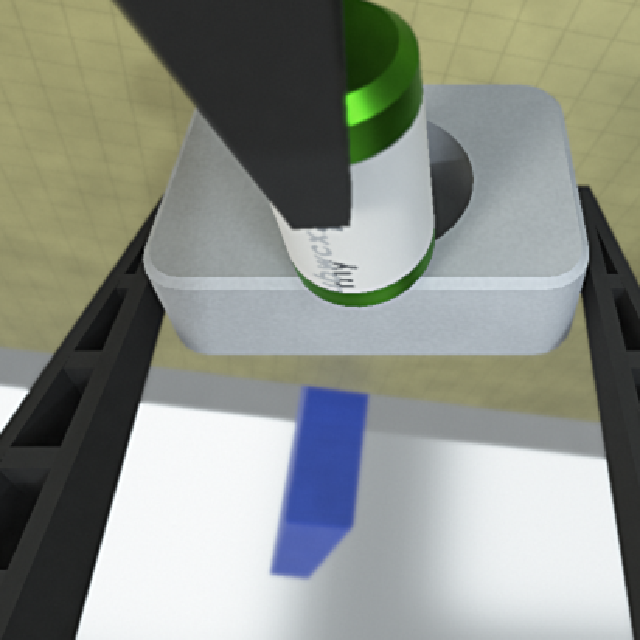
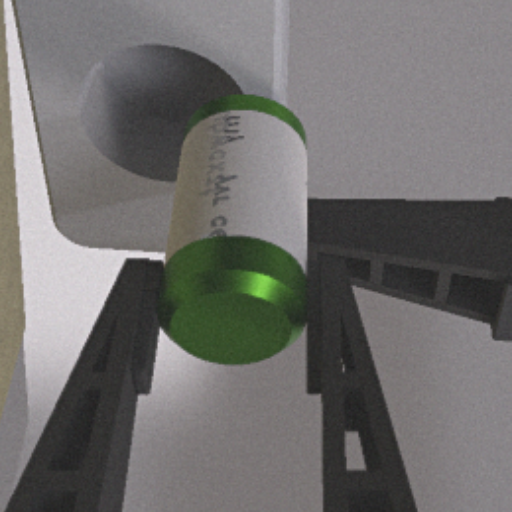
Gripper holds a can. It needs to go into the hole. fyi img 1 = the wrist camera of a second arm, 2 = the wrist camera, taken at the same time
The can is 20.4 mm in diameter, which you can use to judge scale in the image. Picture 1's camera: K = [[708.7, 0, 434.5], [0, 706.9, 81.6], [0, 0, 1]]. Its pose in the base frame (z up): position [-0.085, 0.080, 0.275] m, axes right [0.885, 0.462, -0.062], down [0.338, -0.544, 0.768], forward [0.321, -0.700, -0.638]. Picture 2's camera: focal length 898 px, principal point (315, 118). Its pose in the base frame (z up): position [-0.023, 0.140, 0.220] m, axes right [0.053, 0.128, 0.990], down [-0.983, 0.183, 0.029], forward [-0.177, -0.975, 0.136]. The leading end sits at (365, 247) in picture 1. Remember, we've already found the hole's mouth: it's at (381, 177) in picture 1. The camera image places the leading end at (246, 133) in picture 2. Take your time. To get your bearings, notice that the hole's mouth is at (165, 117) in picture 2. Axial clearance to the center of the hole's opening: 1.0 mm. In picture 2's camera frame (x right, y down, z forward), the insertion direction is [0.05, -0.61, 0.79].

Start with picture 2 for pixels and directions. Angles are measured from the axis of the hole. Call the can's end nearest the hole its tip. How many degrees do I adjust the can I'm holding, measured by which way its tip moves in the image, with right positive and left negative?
3.7°
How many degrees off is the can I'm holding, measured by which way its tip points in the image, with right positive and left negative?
-3.7°
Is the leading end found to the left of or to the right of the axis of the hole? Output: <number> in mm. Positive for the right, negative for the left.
13.8
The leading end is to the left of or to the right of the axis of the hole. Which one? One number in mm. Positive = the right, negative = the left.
13.8
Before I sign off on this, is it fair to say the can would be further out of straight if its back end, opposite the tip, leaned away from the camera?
Yes
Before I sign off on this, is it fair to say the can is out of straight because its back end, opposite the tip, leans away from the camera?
Yes
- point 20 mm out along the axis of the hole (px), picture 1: (374, 85)
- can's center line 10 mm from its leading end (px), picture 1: (356, 208)
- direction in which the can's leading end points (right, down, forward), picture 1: [0.05, 0.70, 0.72]
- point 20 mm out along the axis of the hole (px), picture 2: (141, 198)
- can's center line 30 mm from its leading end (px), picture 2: (235, 272)
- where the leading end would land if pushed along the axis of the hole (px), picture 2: (246, 129)
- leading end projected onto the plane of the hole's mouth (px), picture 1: (365, 251)
